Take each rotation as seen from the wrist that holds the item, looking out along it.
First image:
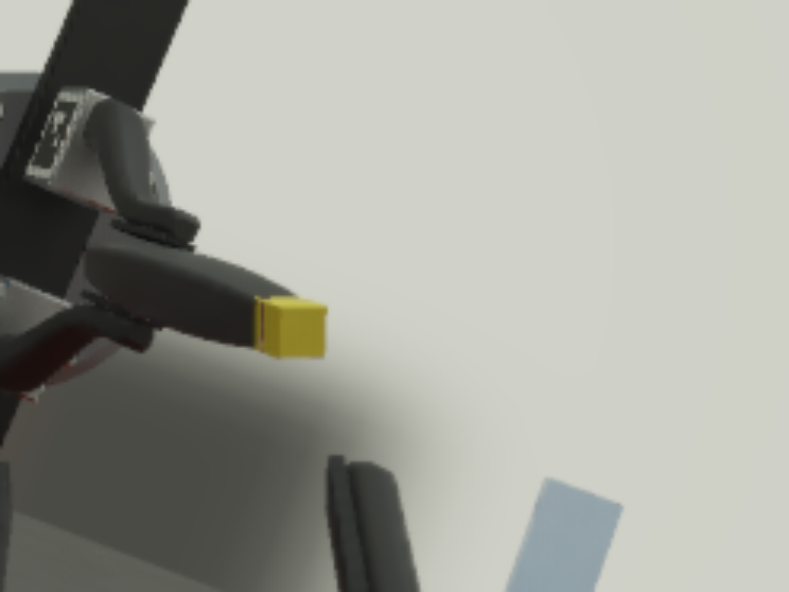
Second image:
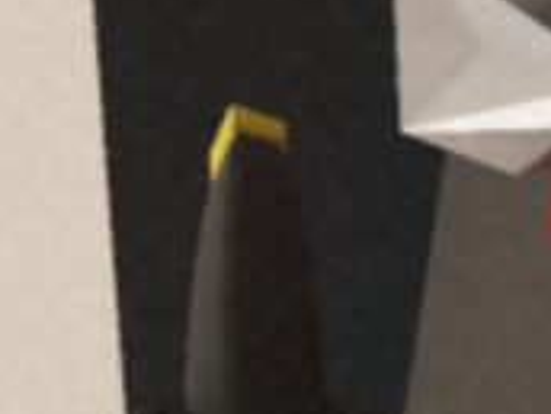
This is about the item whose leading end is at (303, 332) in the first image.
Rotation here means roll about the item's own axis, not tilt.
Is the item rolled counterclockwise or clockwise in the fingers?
clockwise
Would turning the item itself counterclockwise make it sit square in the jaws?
yes
